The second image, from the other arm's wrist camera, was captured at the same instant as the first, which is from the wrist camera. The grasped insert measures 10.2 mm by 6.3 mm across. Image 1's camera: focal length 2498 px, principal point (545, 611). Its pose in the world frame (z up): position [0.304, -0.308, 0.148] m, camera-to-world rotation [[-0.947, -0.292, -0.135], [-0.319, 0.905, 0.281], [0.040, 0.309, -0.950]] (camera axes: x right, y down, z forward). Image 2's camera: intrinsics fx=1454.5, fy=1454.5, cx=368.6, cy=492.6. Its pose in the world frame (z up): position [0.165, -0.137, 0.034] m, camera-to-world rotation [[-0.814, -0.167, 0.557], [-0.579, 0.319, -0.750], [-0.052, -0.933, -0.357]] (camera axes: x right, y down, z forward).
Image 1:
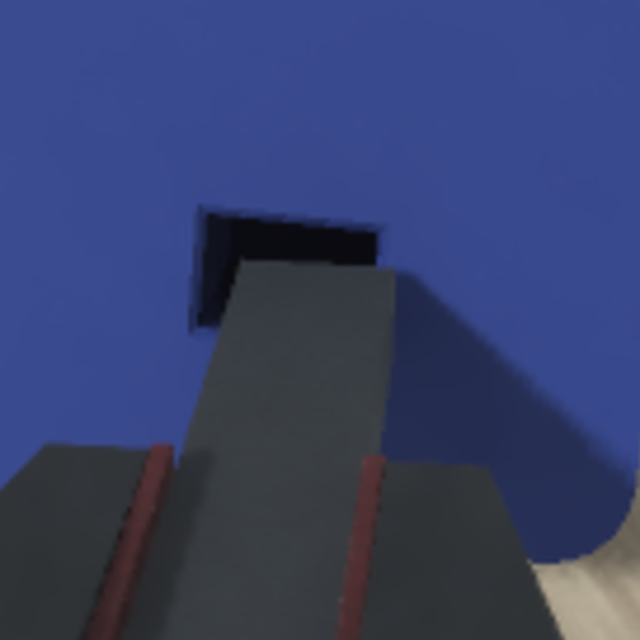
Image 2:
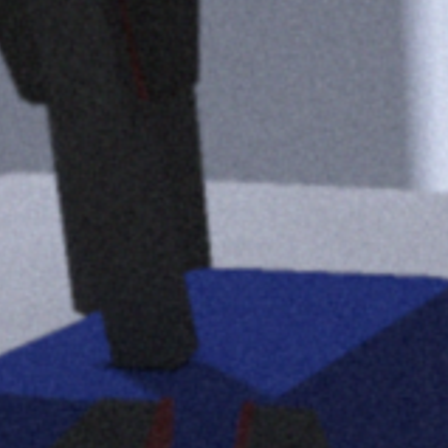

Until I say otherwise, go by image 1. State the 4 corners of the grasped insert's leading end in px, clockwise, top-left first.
(249, 264), (388, 271), (386, 347), (249, 340)
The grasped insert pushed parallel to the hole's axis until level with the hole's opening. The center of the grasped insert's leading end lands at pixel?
(319, 304)
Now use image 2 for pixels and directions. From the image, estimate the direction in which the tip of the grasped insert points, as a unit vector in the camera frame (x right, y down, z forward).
[0.13, 0.87, 0.48]
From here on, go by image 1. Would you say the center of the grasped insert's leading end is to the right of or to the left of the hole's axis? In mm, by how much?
right, 2.0 mm
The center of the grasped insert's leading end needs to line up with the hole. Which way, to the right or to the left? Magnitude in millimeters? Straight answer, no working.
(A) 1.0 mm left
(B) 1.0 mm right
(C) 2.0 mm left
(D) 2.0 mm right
C
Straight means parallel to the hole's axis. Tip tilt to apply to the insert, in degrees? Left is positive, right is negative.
+2.1°
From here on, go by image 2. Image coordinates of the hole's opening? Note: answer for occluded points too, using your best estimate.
(148, 361)
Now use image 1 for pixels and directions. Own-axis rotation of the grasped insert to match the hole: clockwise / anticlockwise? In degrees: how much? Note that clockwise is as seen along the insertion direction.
clockwise, 3.6 degrees
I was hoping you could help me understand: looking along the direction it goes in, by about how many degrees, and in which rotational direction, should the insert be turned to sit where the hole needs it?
3.6° clockwise
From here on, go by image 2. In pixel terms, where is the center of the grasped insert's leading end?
(157, 359)
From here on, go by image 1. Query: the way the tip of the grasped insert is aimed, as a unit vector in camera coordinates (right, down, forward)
[0.00, -0.46, 0.89]
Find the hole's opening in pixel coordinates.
(287, 281)
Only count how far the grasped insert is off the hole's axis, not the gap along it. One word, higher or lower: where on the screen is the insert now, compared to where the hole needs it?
lower
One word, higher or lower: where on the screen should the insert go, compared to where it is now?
higher
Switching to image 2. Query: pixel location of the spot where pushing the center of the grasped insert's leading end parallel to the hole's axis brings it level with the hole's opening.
(157, 364)
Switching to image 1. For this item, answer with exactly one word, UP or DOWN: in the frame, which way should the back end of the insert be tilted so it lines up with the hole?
UP
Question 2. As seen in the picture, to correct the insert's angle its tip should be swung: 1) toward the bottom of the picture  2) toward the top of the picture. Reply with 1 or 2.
1
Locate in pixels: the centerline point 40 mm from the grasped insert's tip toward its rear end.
(259, 571)
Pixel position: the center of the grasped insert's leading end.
(318, 306)
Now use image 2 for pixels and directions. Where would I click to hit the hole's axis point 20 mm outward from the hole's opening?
(132, 215)
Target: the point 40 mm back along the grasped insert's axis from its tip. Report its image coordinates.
(91, 62)
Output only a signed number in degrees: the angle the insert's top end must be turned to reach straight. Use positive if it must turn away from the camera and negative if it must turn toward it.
7.2
